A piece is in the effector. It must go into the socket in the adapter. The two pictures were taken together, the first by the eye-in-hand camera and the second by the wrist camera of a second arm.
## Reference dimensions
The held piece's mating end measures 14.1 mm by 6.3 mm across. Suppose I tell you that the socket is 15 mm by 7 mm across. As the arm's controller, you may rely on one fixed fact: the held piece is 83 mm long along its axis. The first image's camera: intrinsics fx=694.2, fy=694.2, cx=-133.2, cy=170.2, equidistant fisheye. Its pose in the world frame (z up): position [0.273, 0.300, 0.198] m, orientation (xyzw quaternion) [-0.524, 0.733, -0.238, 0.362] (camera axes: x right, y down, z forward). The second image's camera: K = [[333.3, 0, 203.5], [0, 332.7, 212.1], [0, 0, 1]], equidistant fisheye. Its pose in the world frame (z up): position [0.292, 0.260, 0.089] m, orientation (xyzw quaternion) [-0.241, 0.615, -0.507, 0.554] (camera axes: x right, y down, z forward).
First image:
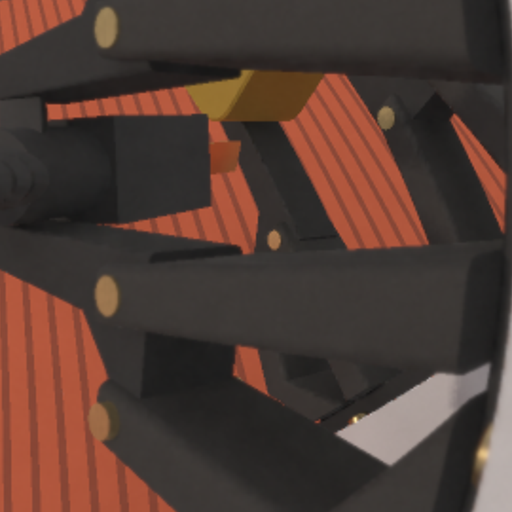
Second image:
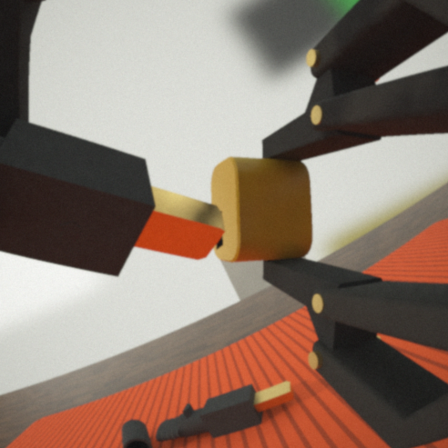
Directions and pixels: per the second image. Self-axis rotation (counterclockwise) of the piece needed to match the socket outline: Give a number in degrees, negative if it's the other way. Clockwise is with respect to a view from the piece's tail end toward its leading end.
42.7
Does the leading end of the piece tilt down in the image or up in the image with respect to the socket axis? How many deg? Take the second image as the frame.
down, 13.4°
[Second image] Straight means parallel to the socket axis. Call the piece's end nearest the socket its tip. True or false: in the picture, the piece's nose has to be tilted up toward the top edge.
True
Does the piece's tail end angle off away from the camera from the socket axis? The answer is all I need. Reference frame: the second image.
no
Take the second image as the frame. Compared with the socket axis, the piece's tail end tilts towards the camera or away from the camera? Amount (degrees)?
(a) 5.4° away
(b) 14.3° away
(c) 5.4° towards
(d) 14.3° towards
d
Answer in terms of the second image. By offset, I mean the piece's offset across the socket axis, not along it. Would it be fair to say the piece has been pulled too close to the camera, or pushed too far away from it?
pulled
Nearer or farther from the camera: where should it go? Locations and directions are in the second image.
farther
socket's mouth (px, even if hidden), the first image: (200, 55)
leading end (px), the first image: (218, 156)
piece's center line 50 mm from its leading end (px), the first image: (70, 170)
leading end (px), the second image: (212, 237)
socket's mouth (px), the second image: (219, 228)
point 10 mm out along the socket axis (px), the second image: (190, 229)
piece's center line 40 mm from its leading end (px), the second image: (45, 194)
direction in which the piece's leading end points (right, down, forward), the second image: [0.84, 0.24, 0.48]
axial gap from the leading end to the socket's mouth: 12.6 mm
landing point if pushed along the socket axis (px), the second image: (259, 235)
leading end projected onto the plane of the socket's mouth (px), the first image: (258, 154)
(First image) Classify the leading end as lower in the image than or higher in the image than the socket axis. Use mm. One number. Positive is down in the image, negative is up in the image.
23.4
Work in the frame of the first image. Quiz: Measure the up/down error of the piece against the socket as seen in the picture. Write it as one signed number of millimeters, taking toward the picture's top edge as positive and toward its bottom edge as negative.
-23.4 mm
